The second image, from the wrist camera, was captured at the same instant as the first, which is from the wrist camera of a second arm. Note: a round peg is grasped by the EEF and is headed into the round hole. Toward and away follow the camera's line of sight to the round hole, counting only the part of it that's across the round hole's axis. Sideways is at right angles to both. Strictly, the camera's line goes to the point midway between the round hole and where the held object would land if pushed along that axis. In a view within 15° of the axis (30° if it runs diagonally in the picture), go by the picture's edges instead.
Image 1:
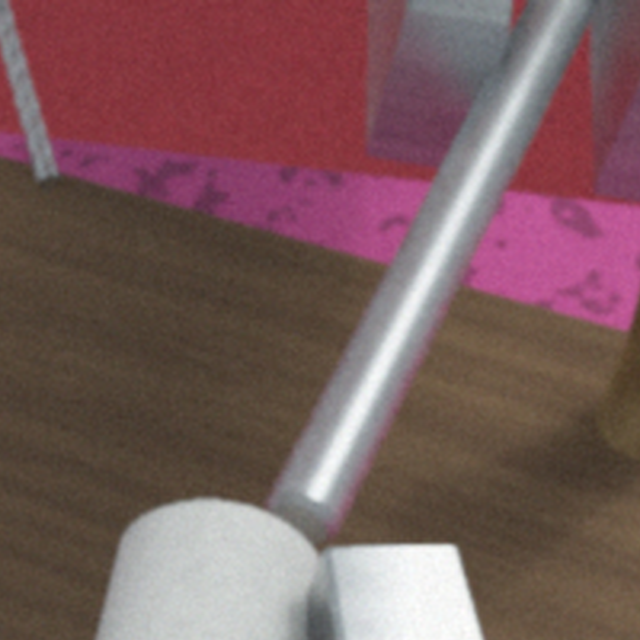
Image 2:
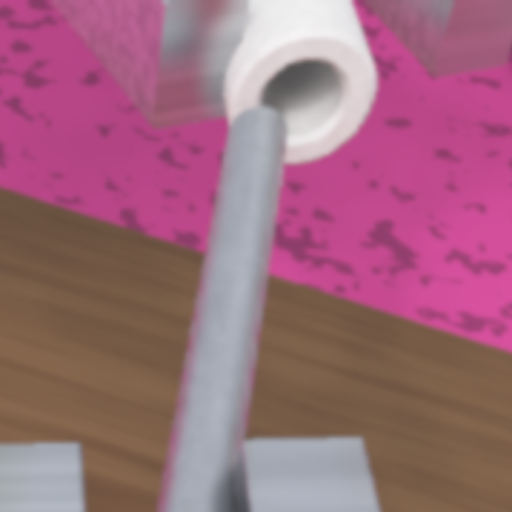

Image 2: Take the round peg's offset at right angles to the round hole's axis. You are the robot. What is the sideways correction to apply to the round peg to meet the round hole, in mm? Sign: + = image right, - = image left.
+3.3 mm
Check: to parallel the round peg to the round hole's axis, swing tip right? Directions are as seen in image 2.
No
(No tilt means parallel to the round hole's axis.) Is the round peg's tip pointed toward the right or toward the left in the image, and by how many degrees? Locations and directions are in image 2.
Toward the right, 12°
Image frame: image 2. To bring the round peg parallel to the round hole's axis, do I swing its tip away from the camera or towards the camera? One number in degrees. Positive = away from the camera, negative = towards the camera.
-6
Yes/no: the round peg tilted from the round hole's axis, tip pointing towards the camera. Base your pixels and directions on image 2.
No
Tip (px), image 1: (297, 525)
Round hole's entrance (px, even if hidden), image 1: (220, 560)
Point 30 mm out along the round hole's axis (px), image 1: (305, 160)
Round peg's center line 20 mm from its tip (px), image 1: (428, 266)
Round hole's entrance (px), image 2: (302, 102)
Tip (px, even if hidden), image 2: (258, 130)
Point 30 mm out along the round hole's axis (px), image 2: (385, 389)
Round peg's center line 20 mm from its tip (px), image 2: (229, 307)
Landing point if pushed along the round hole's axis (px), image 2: (252, 105)
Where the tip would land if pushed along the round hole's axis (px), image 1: (288, 575)
